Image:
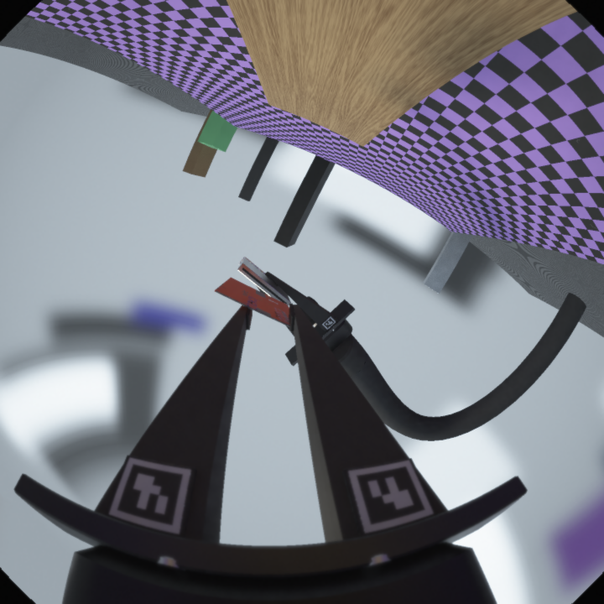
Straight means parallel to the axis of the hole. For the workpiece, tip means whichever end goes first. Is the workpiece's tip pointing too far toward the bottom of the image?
Yes

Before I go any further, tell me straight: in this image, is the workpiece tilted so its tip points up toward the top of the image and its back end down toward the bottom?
No

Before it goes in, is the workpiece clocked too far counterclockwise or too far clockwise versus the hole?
counterclockwise

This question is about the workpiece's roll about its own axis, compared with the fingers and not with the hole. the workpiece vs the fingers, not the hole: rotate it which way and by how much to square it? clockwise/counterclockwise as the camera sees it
counterclockwise, 24°

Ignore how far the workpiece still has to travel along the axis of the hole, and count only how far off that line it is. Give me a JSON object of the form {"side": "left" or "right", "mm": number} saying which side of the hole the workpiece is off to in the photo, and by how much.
{"side": "left", "mm": 5.7}

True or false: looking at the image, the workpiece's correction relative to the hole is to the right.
True

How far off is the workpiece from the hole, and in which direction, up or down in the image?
2.5 mm up
